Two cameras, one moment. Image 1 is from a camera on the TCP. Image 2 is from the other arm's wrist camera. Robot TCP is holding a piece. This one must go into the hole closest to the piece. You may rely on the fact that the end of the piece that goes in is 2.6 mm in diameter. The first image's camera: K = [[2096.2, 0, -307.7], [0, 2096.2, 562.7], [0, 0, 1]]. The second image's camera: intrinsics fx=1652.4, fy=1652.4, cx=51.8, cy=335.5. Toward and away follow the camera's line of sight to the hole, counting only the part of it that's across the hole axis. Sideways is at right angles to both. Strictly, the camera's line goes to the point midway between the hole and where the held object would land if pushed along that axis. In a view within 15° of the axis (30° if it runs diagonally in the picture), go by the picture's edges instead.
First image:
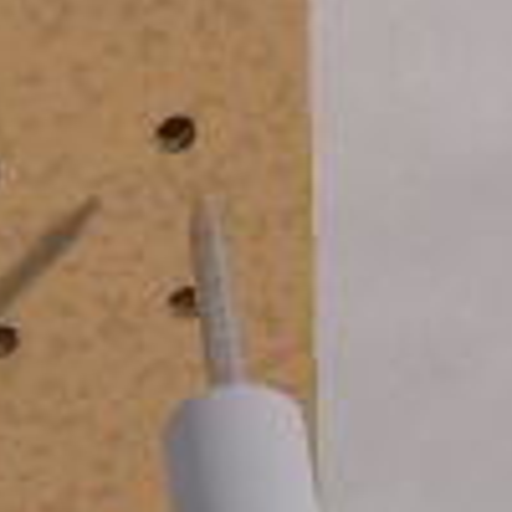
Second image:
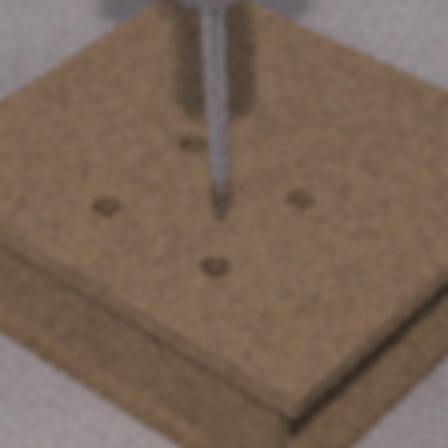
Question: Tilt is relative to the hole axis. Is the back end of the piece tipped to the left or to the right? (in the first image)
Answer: left
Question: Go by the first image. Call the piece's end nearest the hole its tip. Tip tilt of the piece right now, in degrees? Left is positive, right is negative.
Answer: -13°
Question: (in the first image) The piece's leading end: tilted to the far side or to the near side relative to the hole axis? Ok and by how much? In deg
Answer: Near side, 10°
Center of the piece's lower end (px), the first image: (198, 197)
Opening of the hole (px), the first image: (176, 134)
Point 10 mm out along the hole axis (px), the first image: (204, 188)
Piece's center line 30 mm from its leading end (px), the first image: (237, 473)
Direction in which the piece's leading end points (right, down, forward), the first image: [0.05, -0.80, 0.60]
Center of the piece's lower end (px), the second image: (220, 195)
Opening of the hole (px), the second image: (214, 267)
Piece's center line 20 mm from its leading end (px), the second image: (213, 32)
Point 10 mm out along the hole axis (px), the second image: (218, 203)
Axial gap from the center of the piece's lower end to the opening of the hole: 10.6 mm
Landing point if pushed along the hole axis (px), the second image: (216, 263)
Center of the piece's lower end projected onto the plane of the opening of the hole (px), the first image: (168, 139)
